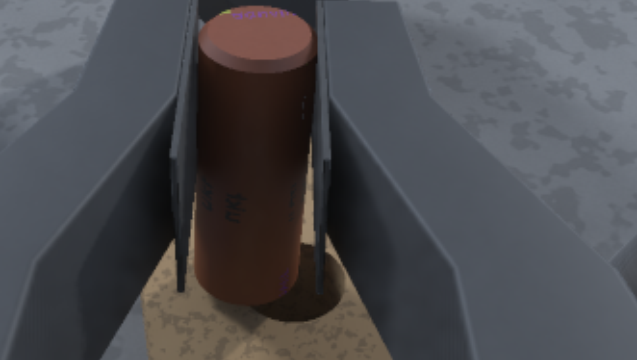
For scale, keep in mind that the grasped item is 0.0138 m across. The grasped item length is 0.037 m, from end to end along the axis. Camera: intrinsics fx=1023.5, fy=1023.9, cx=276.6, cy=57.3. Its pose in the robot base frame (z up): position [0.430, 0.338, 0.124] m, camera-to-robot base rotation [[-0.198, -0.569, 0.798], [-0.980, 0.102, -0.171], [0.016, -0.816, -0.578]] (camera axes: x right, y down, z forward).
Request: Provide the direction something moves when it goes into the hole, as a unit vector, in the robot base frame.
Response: [0.00, 0.00, -1.00]
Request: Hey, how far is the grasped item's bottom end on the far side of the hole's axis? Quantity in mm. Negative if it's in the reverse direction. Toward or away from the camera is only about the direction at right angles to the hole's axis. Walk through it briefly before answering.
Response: Leading end at (245, 272), hole at (292, 280)
Gap along the axis ≈ 0.5 mm
Pushed straight in, it lands at (245, 275)
Its miss has a component of 4.6 px to the far side
Scale that way ≈ 5.68 px/mm
Offset = 4.6 / 5.68 = 0.8 mm
=> 0.8
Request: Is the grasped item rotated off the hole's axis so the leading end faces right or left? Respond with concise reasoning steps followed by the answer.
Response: Leading end at (245, 272)
30 mm back along its center line: (256, 85)
If it were straight, that would be at (245, 92)
The difference has a component of 11.0 px right
At about 8.6 px/mm, that's 11.0 / 8.6 = 1.3 mm
Its back end leans asin(1.3 / 30) = 2° that way, so its leading end points left
=> left
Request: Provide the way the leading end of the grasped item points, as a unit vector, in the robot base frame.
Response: [-0.04, 0.05, -1.00]
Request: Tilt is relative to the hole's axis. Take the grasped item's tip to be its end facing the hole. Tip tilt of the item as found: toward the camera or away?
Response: As found, the tip is tilted 3° toward the camera.
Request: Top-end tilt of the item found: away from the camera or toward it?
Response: The top end is tilted 3° away from the camera.
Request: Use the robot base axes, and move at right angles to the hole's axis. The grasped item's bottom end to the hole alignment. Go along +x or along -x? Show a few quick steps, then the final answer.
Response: Move right ≈ 6.2 mm, along [-0.20, -0.98, 0.00]
Move to the far side ≈ -0.8 mm, along [0.98, -0.20, 0.00]
x: 6.2 × -0.2 + -0.8 × 0.98 = -2.0 mm
=> -x
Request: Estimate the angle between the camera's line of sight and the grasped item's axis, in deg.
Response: 45 degrees
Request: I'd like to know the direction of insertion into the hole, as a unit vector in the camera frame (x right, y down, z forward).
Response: [-0.02, 0.82, 0.58]
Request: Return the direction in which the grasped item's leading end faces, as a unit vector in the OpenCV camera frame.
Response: [-0.06, 0.84, 0.54]
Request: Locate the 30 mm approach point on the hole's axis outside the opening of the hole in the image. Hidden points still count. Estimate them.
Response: (298, 100)
